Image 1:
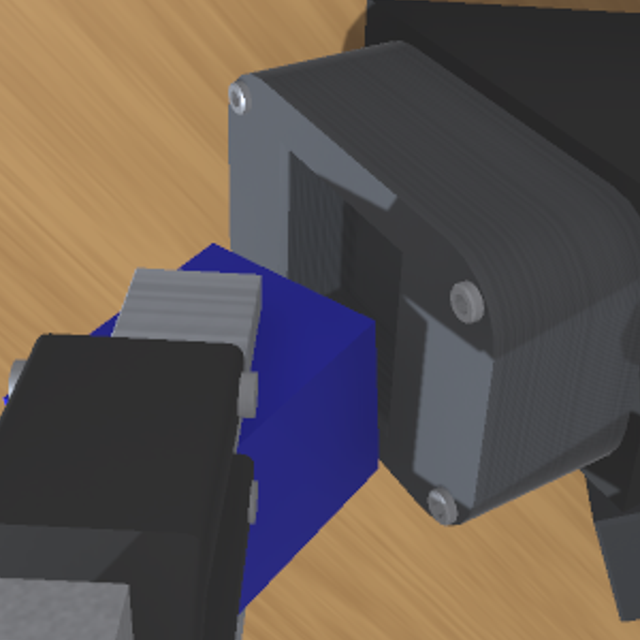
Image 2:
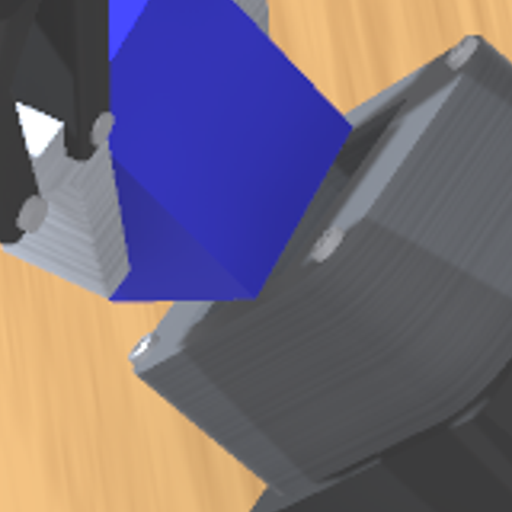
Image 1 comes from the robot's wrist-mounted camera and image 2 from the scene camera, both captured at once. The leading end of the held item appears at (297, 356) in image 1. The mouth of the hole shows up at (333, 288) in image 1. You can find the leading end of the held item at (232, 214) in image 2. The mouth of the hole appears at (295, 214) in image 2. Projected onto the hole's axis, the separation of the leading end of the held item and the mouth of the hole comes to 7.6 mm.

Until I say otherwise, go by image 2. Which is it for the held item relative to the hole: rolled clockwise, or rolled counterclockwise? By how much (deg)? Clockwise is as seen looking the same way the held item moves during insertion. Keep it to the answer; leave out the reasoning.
0°
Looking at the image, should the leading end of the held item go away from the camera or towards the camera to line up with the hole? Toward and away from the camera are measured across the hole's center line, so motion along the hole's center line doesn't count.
away
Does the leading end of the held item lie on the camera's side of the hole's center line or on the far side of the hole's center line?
camera's side
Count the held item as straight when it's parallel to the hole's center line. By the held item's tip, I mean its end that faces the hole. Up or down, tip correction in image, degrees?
Up 4°
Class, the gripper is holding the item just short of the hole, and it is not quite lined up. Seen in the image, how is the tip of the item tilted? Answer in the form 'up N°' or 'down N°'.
down 4°
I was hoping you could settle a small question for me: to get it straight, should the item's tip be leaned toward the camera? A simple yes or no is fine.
Yes
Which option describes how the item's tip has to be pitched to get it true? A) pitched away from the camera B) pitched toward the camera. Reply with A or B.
B
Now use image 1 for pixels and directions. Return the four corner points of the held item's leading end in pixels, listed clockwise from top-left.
(213, 242), (375, 320), (379, 468), (231, 387)
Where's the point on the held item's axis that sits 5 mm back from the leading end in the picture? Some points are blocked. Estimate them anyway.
(274, 376)
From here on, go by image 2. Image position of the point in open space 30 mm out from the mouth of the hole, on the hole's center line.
(130, 72)
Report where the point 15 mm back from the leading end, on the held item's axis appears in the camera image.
(164, 146)
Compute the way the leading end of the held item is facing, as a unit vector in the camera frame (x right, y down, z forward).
[0.54, 0.65, 0.54]
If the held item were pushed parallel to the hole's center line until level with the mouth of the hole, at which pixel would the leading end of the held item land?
(274, 250)
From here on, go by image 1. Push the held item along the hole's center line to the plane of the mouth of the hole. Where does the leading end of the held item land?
(341, 340)
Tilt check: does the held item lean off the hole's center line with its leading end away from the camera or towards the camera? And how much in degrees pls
12° away
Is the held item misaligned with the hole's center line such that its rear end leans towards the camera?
yes
